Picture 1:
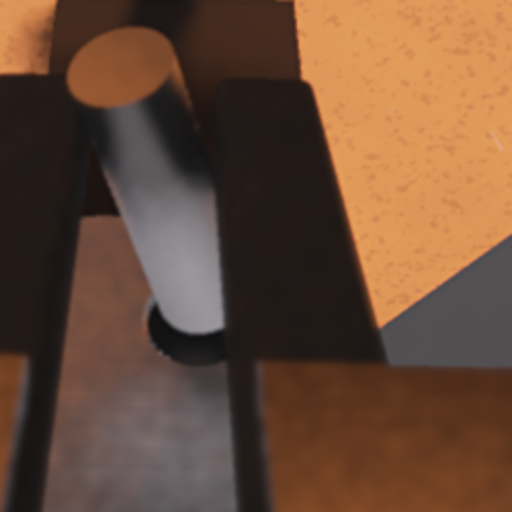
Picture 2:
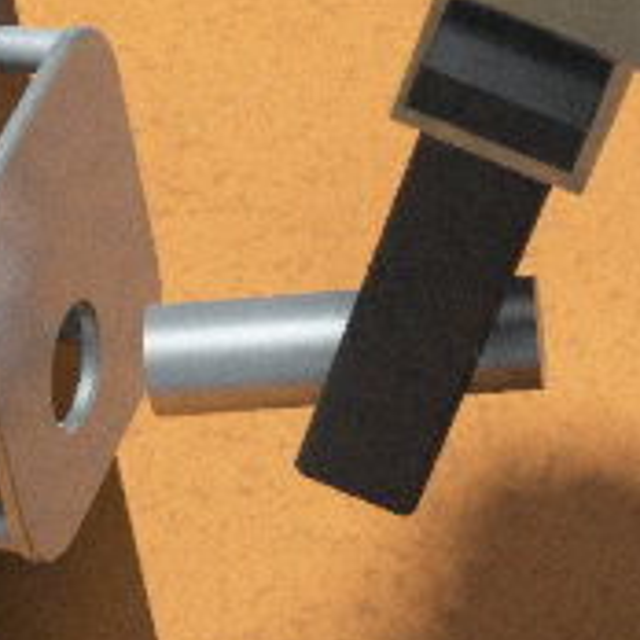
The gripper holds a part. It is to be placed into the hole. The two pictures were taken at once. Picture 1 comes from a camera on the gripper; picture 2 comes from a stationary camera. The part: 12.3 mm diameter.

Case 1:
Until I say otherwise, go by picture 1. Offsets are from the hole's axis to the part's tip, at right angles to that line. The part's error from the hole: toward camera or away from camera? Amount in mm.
Toward camera, 2.7 mm.

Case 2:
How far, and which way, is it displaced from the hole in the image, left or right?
0.9 mm right

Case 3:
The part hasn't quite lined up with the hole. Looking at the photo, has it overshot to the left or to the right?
It has overshot to the right.

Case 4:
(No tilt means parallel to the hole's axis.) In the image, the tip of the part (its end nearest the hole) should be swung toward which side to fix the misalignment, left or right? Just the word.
left

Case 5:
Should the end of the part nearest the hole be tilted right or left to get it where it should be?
left
